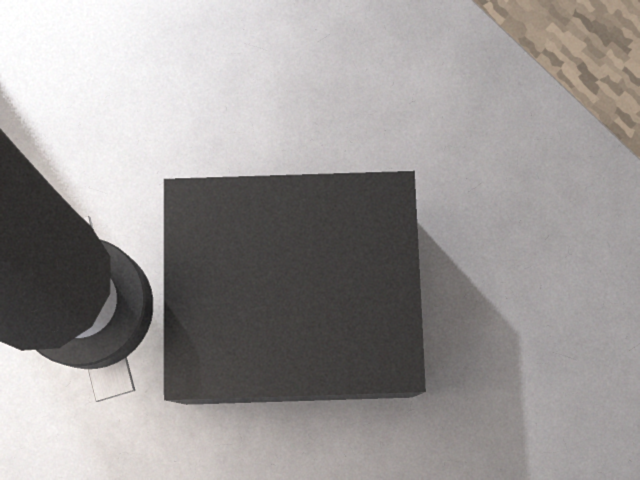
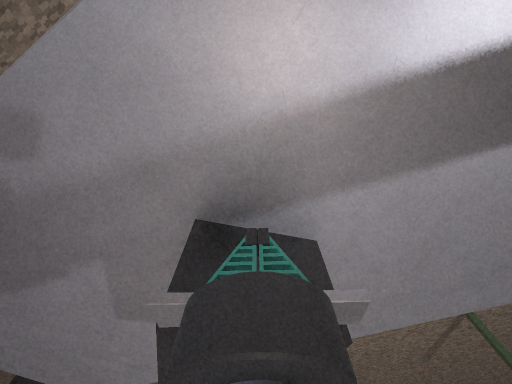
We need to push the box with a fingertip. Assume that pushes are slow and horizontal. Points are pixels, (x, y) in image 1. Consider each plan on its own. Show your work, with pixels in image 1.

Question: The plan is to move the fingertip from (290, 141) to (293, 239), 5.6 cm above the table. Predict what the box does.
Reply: Center of mass: (294, 294)
The line of the push goes through the center of mass.
That leaves almost no lever to turn it.
Answer: It slides along with almost no turn.

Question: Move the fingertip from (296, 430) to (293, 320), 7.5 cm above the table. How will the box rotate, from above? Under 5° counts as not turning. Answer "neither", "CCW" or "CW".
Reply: Center of mass: (294, 294)
The line of the push goes through the center of mass.
That leaves almost no lever to turn it.
Answer: neither
